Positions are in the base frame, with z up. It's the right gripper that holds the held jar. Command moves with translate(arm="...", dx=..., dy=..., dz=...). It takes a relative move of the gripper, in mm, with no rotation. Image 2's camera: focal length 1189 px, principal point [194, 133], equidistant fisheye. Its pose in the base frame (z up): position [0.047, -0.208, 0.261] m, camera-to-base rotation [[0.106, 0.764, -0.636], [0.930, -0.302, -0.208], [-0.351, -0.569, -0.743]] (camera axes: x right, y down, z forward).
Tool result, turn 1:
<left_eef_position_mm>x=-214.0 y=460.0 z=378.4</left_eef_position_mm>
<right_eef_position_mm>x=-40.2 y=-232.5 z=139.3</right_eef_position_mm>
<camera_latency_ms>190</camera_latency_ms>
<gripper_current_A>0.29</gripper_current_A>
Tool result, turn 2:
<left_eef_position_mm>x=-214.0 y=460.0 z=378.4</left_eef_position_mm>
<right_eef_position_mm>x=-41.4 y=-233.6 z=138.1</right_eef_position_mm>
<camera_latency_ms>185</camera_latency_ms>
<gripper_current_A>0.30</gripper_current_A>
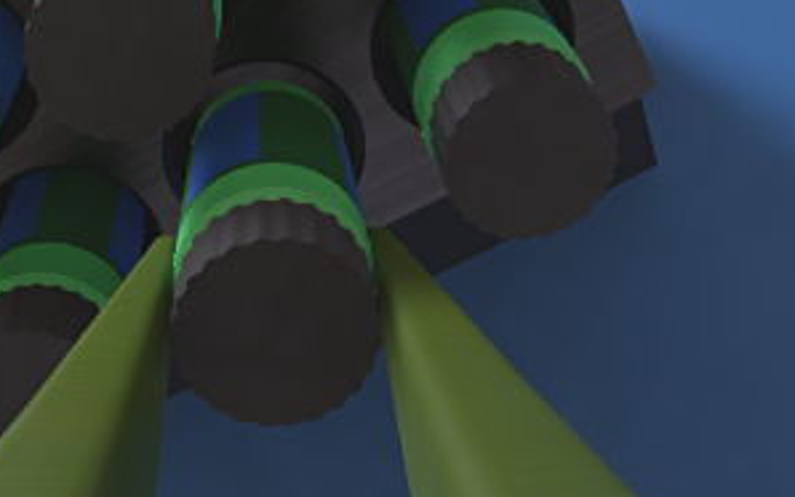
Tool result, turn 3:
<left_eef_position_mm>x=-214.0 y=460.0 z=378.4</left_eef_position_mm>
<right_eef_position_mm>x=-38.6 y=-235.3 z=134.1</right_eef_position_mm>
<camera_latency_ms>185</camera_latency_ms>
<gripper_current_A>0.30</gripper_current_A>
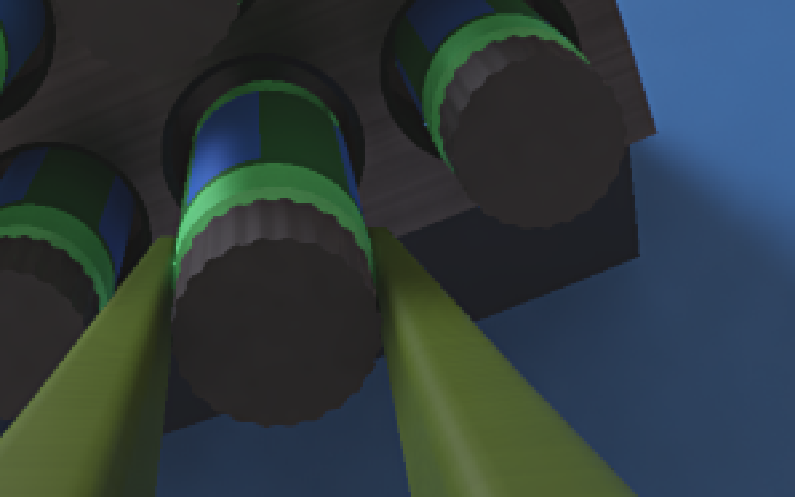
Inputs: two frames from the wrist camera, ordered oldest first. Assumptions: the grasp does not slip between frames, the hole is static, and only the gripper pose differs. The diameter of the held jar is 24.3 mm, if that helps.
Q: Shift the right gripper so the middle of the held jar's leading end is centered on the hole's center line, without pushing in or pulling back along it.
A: translate(arm="right", dx=0.4, dy=-1.0, dz=-0.4)

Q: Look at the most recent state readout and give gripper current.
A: 0.30 A

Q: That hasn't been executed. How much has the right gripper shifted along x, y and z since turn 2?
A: x=2.8 y=-1.7 z=-4.0
